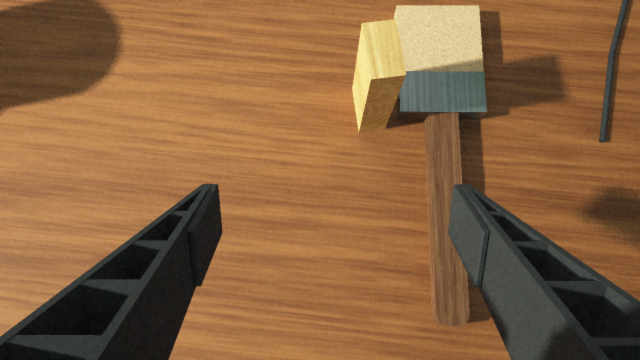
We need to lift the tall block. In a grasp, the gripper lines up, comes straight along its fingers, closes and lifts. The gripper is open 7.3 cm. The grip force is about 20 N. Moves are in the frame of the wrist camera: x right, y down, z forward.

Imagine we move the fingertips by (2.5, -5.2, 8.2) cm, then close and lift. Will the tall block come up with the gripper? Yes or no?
Yes

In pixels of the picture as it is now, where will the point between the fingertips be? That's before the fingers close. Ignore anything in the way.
(380, 93)

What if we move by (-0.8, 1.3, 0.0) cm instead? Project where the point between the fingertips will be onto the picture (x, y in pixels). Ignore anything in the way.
(311, 248)
